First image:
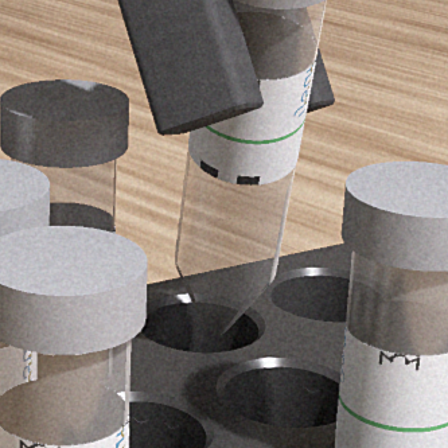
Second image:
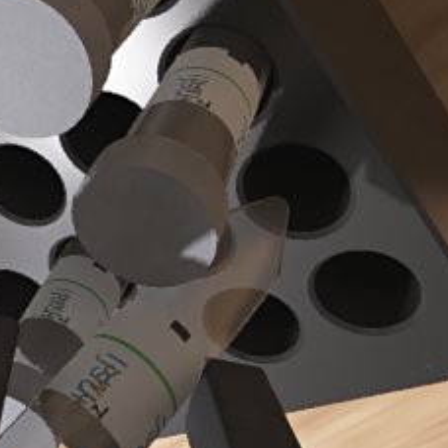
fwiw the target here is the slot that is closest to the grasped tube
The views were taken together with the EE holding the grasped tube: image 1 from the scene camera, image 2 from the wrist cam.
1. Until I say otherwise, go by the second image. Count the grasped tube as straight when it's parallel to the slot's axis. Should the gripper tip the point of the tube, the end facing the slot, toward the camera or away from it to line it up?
Away from it
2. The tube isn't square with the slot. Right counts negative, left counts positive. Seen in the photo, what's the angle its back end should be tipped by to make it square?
-18°
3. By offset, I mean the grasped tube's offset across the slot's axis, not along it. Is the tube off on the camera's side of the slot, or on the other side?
the other side
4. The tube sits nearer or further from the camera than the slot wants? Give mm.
Further, 3.0 mm.
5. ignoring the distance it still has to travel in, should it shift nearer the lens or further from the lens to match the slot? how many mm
nearer the lens, 3.0 mm
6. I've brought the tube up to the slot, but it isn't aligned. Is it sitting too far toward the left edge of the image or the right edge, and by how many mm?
The left edge, 2.2 mm
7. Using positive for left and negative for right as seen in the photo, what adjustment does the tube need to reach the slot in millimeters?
-2.2 mm
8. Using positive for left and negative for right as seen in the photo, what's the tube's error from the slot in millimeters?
+2.2 mm
